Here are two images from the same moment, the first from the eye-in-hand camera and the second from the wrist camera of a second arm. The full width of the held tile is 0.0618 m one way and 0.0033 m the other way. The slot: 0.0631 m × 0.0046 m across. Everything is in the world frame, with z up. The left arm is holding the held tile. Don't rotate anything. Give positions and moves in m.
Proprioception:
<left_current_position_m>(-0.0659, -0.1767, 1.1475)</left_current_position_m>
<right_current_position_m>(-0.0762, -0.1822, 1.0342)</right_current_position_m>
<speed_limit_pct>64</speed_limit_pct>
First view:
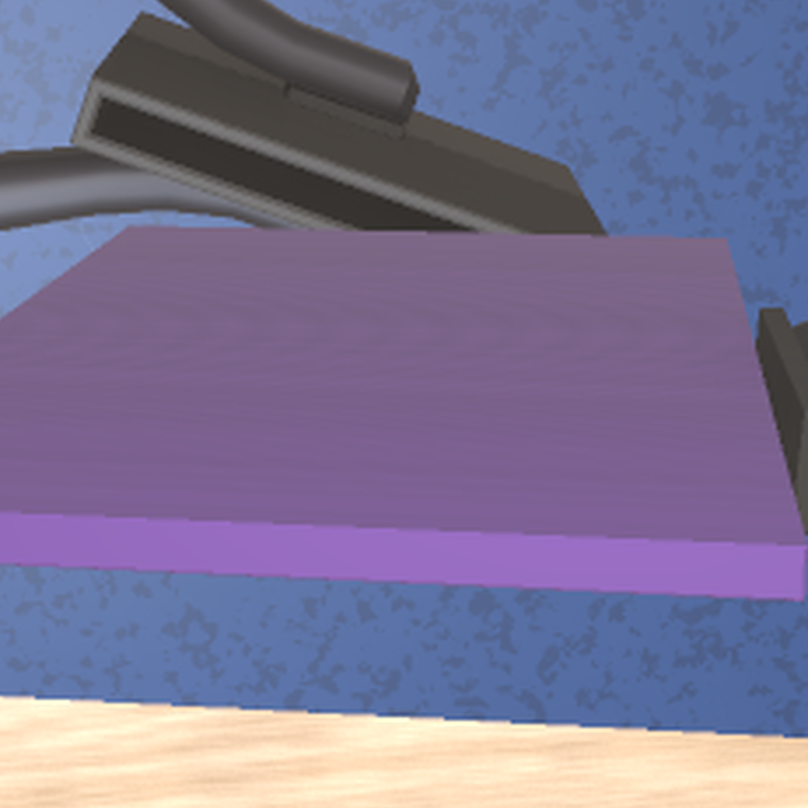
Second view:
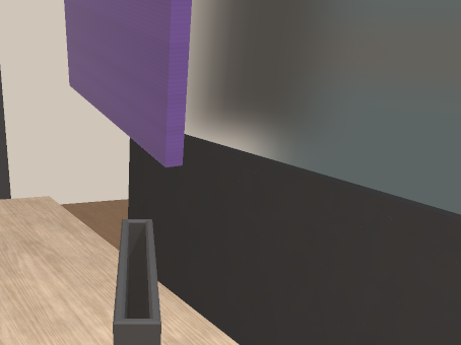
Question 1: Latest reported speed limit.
64%
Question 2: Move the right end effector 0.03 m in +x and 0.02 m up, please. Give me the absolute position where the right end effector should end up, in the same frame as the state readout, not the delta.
(-0.0462, -0.1822, 1.0542)
